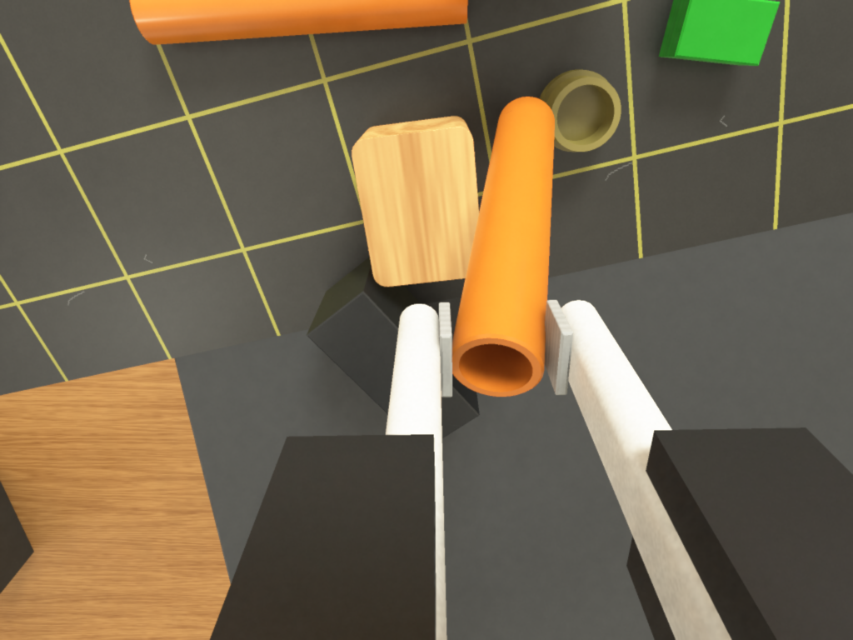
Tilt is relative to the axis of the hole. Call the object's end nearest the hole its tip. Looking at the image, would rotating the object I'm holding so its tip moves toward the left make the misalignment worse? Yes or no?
No
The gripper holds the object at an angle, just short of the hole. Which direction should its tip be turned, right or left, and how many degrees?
Left, 10 degrees
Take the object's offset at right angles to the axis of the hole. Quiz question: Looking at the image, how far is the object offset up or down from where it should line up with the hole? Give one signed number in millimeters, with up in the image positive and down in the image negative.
-2.4 mm
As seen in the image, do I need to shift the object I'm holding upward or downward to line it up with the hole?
upward
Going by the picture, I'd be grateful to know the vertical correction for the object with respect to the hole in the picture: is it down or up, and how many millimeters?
Up, 2.4 mm
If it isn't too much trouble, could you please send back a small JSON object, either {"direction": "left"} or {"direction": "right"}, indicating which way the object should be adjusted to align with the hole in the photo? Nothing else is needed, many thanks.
{"direction": "right"}
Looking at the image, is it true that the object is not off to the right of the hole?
Yes
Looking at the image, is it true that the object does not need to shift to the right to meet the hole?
No
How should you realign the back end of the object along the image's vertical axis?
Tilt it up
